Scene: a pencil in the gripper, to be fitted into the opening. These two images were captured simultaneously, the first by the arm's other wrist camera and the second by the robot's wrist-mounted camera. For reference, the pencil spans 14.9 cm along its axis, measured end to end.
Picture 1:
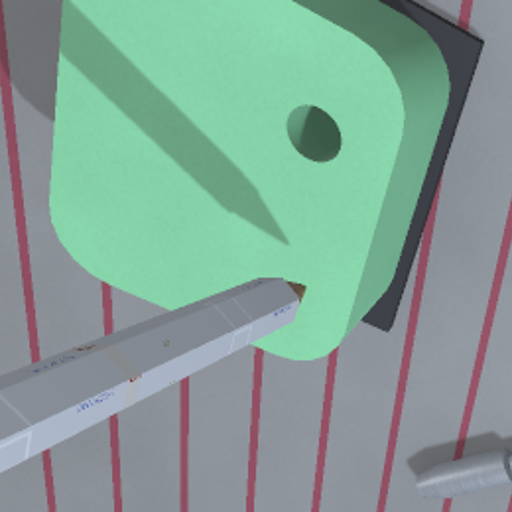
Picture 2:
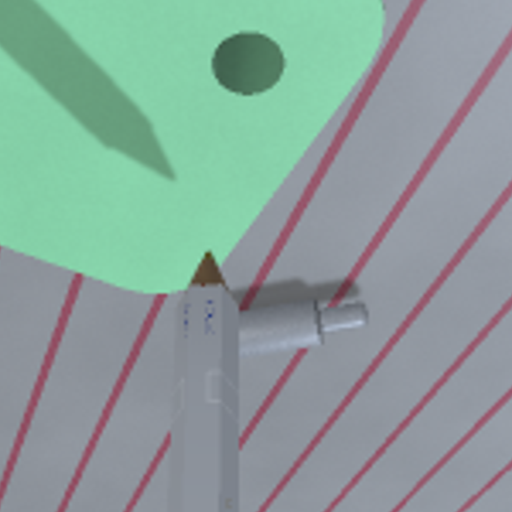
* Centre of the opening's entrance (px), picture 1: (314, 134)
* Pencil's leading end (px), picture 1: (304, 287)
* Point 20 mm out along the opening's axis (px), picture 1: (270, 157)
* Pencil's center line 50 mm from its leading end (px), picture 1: (155, 353)
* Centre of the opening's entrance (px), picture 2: (248, 64)
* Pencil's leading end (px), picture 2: (208, 253)
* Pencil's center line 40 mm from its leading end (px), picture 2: (204, 445)
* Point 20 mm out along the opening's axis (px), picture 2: (249, 171)
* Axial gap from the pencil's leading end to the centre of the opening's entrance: 9.3 mm
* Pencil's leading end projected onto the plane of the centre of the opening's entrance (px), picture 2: (208, 208)
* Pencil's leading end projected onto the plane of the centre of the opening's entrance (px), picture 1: (321, 271)
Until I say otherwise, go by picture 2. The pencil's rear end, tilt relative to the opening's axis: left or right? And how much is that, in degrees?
0 degrees
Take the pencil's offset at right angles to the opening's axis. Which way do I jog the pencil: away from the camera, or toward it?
toward
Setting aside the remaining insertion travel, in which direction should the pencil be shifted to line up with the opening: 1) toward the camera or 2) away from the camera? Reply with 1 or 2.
1
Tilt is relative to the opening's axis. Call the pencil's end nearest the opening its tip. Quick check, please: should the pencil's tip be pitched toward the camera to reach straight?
Yes
